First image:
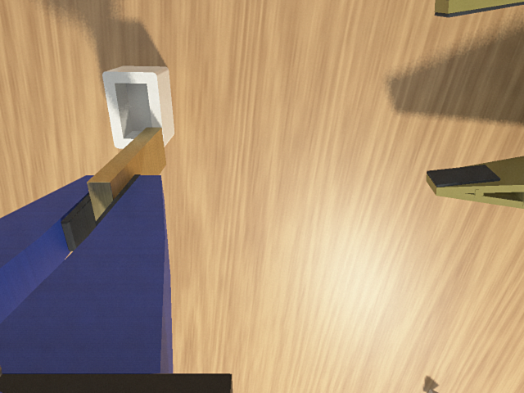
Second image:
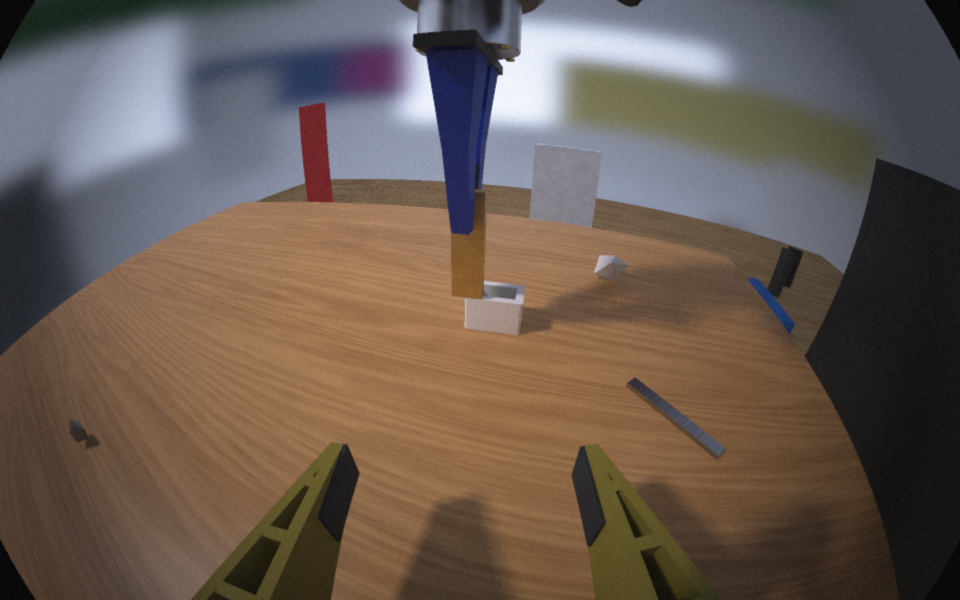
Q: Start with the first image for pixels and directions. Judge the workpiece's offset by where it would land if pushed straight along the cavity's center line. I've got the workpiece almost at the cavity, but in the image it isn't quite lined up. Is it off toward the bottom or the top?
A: bottom

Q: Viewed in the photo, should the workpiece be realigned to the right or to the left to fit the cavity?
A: Left

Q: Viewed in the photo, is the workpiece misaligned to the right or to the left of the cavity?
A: Right

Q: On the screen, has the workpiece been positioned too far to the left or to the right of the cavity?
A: It has been positioned too far to the right.
